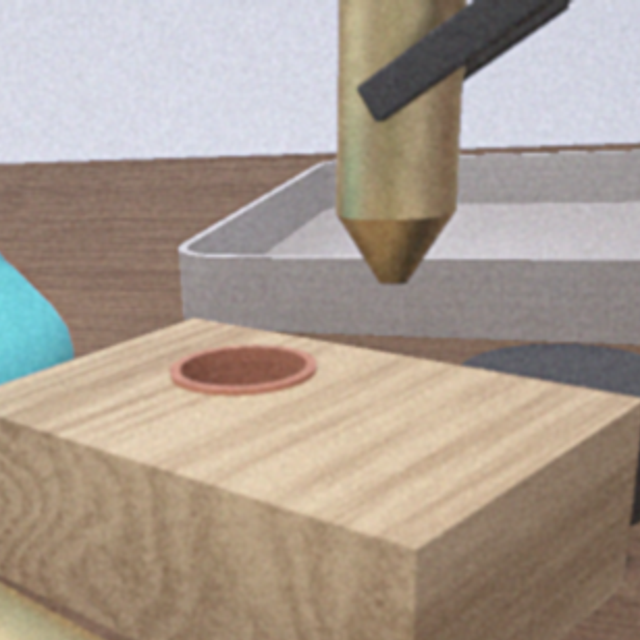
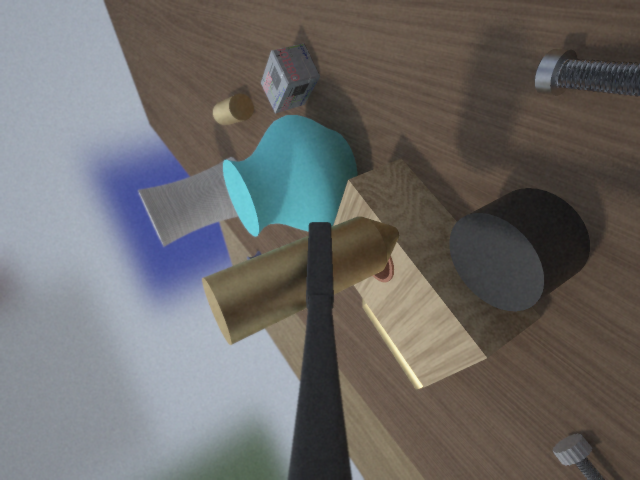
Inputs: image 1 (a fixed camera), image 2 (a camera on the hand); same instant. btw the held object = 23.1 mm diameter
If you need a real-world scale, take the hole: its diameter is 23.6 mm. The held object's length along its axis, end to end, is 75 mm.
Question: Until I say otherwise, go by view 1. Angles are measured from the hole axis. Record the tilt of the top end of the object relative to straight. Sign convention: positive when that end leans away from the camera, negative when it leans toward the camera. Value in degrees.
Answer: 3°
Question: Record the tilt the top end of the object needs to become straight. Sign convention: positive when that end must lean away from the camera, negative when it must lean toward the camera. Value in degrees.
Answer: -3°
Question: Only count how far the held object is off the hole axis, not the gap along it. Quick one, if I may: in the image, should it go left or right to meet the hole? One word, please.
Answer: left
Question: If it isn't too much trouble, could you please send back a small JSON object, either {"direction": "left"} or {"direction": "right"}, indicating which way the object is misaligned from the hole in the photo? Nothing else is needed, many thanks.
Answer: {"direction": "right"}
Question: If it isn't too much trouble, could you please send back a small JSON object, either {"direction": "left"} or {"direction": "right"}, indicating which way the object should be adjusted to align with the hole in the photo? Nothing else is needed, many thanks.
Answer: {"direction": "left"}
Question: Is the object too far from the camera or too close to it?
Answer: Too far from the camera, by 27.1 mm.
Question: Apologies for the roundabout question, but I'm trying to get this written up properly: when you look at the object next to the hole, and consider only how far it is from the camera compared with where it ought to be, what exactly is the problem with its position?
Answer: It's too far from the camera
